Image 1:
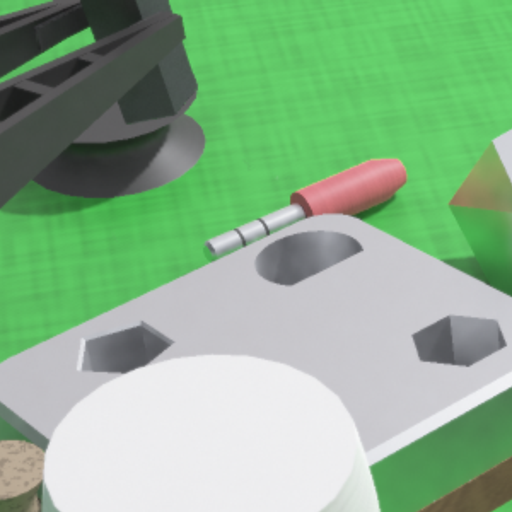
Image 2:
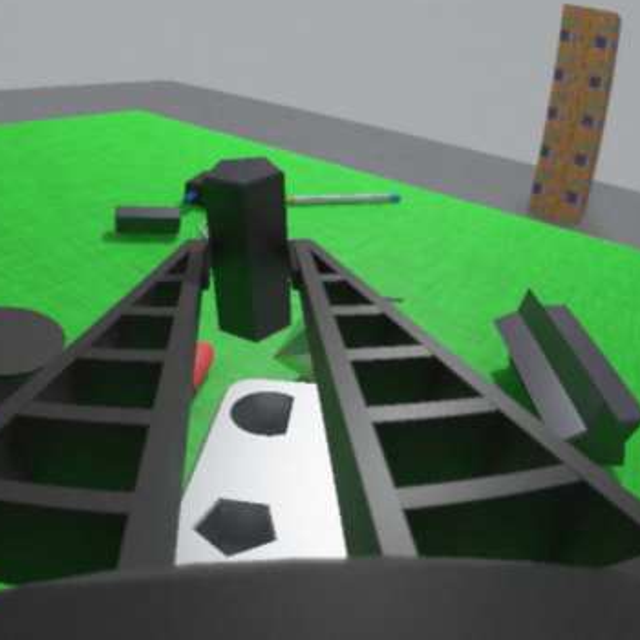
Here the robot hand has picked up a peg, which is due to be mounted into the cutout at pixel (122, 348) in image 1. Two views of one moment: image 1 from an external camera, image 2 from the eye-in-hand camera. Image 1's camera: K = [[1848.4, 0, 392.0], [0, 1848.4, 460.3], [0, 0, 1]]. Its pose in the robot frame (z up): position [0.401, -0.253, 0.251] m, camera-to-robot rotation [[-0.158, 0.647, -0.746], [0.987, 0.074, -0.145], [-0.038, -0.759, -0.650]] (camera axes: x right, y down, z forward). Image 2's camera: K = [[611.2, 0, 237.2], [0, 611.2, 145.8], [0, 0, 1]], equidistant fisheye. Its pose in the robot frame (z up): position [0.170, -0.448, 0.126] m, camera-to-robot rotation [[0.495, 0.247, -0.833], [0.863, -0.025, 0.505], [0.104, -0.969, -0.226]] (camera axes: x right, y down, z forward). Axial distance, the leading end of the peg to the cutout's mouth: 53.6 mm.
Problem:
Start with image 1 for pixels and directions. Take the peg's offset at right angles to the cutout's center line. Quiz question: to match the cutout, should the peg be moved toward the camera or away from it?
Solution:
Toward it

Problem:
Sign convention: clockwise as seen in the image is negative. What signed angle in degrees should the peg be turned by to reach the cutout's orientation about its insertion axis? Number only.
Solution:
-12

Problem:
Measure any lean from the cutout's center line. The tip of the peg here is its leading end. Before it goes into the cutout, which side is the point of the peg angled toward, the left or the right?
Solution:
It's angled toward the right.

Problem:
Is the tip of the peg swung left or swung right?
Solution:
It's swung right.
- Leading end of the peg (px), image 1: (156, 103)
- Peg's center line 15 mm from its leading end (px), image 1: (134, 42)
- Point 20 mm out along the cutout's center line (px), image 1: (105, 273)
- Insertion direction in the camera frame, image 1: [0.11, 0.81, 0.58]
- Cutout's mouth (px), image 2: (236, 525)
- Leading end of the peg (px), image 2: (255, 322)
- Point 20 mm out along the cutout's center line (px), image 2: (236, 473)
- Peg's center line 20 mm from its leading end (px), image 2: (249, 254)
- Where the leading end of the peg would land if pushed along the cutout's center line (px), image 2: (252, 476)
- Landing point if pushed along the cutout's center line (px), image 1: (197, 313)
